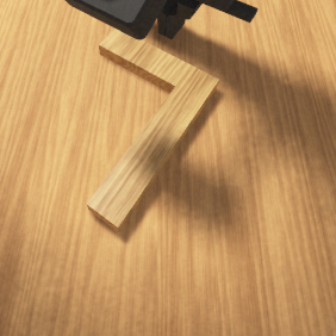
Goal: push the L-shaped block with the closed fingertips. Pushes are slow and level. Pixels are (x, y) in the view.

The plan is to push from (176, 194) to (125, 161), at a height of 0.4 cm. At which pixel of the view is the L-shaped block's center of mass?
(153, 107)

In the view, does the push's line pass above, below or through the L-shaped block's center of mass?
Below it

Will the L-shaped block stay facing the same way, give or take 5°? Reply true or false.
false
